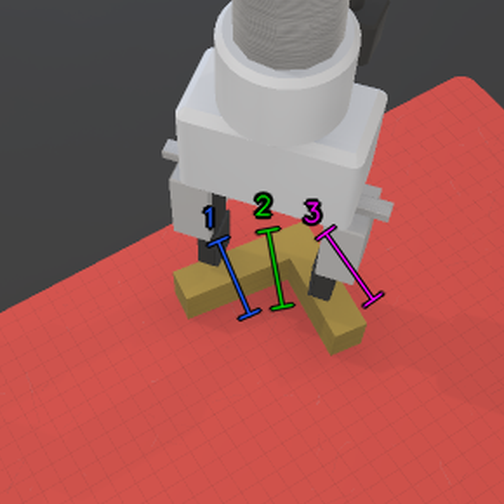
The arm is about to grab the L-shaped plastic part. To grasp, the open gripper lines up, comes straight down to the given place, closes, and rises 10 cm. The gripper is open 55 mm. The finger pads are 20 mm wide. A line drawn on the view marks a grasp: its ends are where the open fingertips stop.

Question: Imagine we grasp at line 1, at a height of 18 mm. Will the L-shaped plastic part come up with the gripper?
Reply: Yes.
